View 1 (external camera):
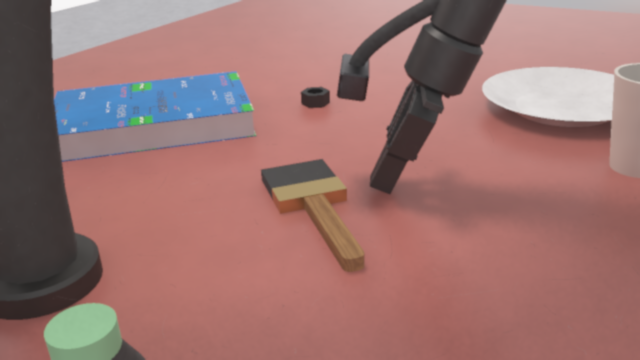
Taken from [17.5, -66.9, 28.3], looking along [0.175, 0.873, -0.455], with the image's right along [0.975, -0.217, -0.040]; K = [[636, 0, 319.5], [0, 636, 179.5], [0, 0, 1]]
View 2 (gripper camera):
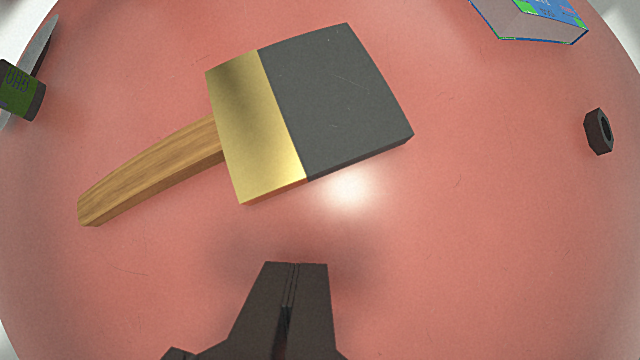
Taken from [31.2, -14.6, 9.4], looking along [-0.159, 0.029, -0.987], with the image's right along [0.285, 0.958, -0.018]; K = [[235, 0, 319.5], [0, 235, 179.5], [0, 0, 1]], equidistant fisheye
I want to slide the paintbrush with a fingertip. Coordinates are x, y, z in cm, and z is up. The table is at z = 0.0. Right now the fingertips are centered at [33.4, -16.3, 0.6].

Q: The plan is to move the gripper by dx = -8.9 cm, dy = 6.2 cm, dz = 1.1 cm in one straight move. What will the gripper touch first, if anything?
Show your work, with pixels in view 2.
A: Path of the gripper's tip: [296, 284] to [376, 35]
Height above the table: 0.6 cm to 1.7 cm
After 3.0 cm, a finger hits the paintbrush at [289, 183].
Answer: The paintbrush

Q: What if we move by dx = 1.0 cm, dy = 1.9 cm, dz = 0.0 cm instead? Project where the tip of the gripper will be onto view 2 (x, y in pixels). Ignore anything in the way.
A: [350, 295]
